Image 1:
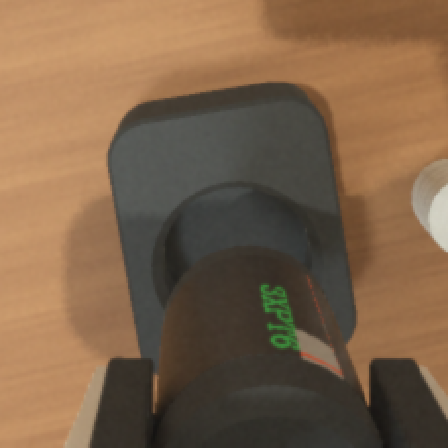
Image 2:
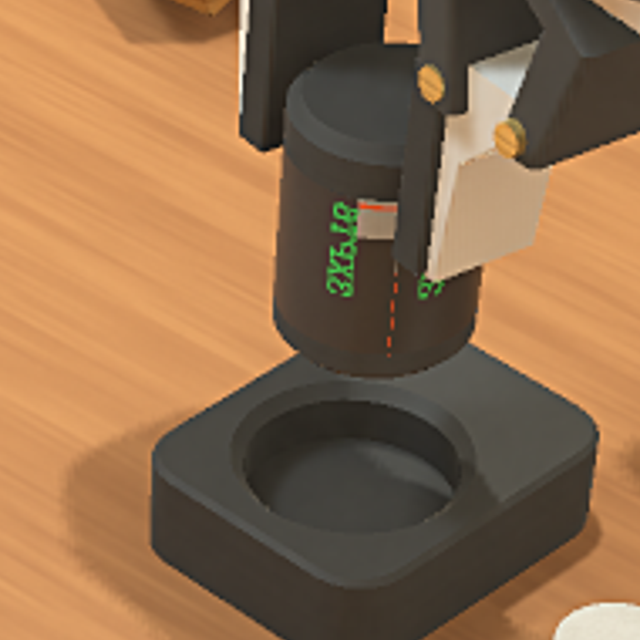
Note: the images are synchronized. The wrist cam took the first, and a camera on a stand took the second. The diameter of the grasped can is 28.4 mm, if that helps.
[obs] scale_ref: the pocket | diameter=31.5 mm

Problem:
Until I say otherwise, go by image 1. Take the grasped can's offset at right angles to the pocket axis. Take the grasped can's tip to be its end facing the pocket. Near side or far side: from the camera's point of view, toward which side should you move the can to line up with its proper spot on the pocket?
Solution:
Far side

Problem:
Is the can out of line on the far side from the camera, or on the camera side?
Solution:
On the camera side, 1.6 mm.
